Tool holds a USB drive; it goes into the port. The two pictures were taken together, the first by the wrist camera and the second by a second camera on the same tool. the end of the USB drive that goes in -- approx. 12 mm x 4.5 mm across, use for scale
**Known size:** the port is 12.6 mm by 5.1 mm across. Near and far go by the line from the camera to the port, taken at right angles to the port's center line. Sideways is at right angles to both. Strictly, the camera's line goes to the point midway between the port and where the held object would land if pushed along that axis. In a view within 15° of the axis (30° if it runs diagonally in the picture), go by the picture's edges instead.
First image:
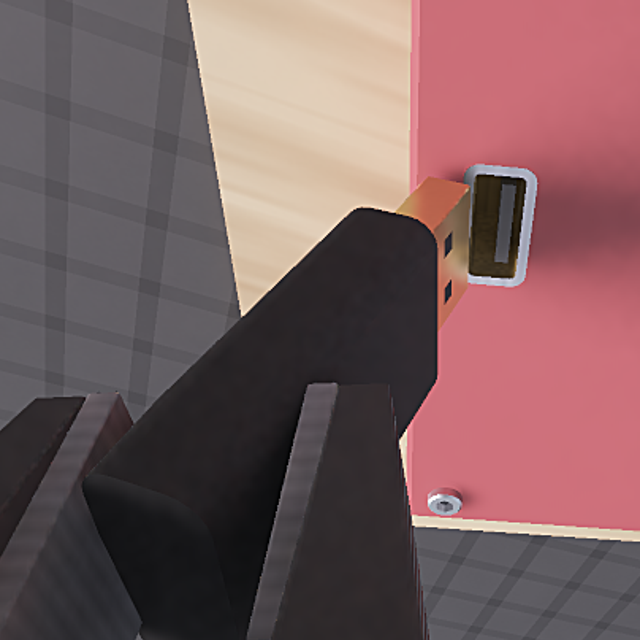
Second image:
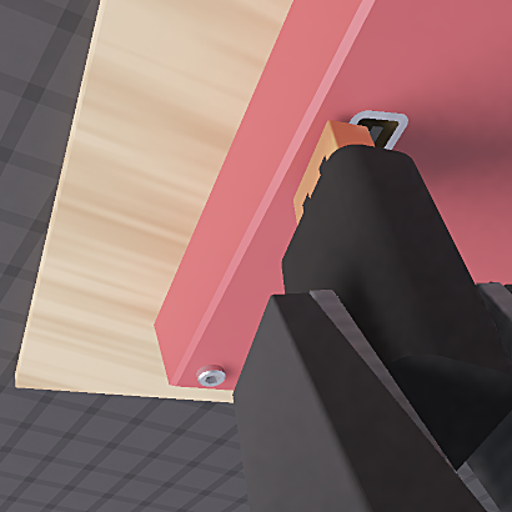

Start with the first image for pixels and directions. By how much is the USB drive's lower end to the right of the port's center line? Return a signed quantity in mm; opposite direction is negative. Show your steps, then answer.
Tip at (448, 233), port at (495, 228)
Gap along the axis ≈ 1.9 mm
Pushed straight in, it lands at (450, 222)
Its miss has a component of 45.9 px to the left
Scale that way ≈ 9.95 px/mm
Offset = 45.9 / 9.95 = 4.6 mm
Answer: -4.6

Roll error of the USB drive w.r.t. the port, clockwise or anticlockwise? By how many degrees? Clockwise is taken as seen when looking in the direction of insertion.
Anticlockwise, 3°

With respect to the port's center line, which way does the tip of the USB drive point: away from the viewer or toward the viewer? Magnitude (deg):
Away, 3°

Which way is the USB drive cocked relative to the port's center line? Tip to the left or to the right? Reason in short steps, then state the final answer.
Tip at (448, 233)
30 mm back along its center line: (283, 444)
If it were straight, that would be at (411, 486)
The difference has a component of 131.9 px to the left
At about 14.62 px/mm, that's 131.9 / 14.62 = 9.0 mm
Its tail end leans asin(9.0 / 30) = 17° that way, so its tip points to the right
Answer: Right

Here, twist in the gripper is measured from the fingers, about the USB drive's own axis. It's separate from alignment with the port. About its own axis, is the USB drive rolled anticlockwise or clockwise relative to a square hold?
Clockwise
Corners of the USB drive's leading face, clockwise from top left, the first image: (427, 174), (471, 184), (468, 288), (428, 278)
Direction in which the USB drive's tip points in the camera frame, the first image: [0.30, -0.54, 0.78]
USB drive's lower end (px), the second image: (328, 165)
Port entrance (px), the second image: (355, 161)
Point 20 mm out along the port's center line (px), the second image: (441, 273)
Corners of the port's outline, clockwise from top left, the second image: (360, 117), (400, 121), (351, 200), (314, 197)
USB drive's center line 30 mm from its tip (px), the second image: (373, 330)
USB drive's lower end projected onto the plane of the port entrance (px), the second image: (321, 156)

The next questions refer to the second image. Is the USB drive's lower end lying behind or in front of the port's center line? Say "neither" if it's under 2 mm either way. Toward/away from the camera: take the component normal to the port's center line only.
In front

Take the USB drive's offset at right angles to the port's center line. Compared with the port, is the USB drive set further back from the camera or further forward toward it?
Further forward
